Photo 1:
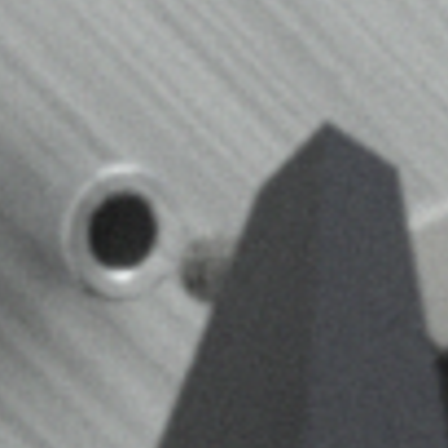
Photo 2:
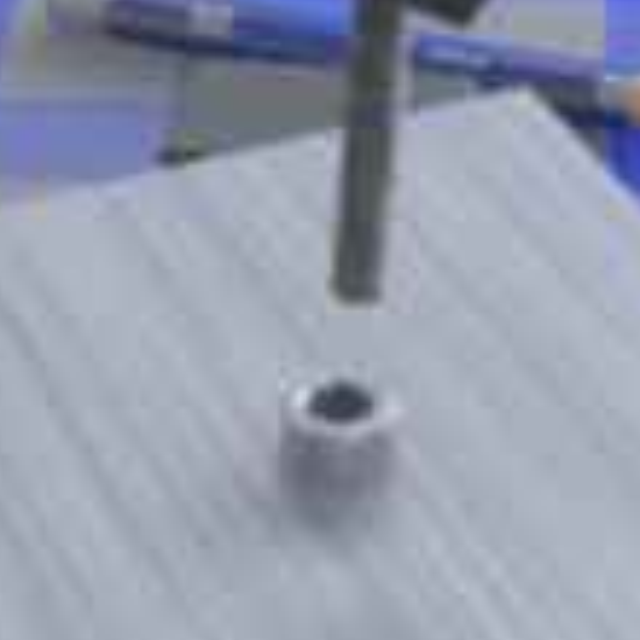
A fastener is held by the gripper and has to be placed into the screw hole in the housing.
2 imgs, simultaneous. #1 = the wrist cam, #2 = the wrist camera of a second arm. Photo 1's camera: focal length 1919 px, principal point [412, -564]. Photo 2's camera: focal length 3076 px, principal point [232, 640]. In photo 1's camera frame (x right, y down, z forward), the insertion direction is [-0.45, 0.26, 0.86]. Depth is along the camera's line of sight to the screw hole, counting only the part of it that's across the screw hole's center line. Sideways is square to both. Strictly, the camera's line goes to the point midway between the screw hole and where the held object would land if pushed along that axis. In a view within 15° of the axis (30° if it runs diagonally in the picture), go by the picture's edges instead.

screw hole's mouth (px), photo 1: [124, 233]
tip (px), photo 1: [206, 267]
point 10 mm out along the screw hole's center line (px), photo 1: [165, 245]
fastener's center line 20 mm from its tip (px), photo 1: [323, 272]
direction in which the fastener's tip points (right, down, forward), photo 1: [-0.48, 0.33, 0.81]
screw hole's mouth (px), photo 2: [338, 401]
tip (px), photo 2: [357, 292]
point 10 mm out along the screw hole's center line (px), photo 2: [338, 303]
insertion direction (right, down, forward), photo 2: [0.02, 0.77, 0.64]
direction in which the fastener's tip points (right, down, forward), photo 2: [-0.05, 0.80, 0.59]
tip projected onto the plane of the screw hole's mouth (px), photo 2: [357, 416]
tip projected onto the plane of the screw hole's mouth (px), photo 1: [151, 250]
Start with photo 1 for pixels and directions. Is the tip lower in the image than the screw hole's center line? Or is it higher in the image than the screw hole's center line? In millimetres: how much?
0.6 mm lower
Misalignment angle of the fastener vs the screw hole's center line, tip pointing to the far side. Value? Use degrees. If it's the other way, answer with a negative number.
-1.0
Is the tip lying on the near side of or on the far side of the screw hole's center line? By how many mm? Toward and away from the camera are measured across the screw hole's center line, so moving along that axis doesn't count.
2.7 mm to the far side
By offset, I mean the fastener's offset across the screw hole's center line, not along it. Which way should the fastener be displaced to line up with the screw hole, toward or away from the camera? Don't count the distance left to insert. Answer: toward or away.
toward
